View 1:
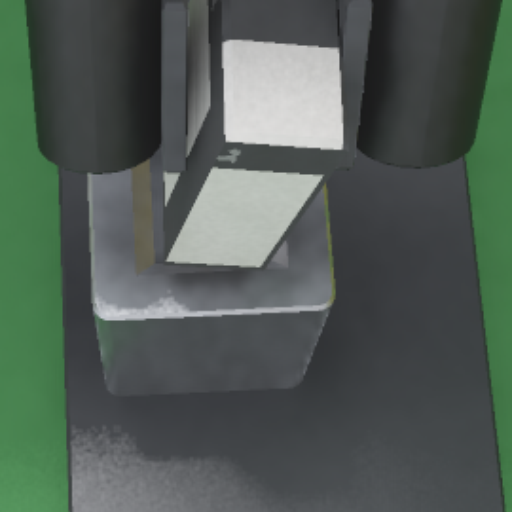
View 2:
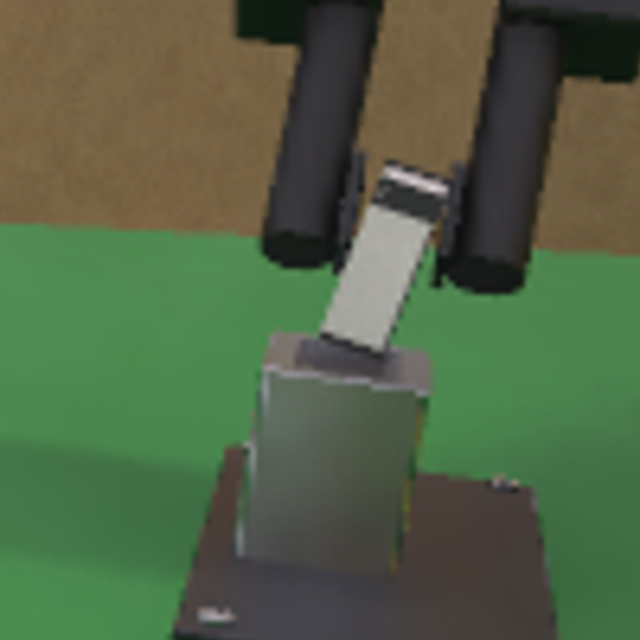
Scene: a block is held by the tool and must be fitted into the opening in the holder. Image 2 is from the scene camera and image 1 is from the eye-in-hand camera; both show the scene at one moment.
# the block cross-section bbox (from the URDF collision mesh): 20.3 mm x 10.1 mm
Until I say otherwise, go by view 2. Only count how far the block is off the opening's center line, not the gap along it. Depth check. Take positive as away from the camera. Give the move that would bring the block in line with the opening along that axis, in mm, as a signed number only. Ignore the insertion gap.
+4

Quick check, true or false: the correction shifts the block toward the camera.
False

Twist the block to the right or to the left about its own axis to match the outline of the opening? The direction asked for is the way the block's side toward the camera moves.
right

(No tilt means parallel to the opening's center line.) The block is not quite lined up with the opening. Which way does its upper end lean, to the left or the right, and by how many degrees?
To the right, 11°

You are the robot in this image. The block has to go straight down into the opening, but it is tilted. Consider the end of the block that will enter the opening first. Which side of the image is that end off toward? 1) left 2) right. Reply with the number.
1
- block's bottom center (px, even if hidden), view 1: [210, 176]
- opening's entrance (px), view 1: [205, 156]
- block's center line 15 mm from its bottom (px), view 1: [248, 100]
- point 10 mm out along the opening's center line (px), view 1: [208, 108]
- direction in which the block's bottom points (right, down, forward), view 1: [-0.16, 0.24, 0.96]
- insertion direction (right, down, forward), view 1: [0.03, 0.23, 0.97]
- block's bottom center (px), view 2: [353, 340]
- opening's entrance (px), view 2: [348, 359]
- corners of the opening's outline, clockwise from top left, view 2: [312, 341], [387, 352], [386, 377], [307, 366]
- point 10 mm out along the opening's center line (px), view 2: [359, 295]
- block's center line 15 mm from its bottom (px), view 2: [389, 247]
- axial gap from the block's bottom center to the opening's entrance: 4 mm
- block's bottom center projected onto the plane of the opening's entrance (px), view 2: [348, 363]
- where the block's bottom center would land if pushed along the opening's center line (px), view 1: [209, 192]

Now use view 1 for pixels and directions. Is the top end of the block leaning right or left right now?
Right
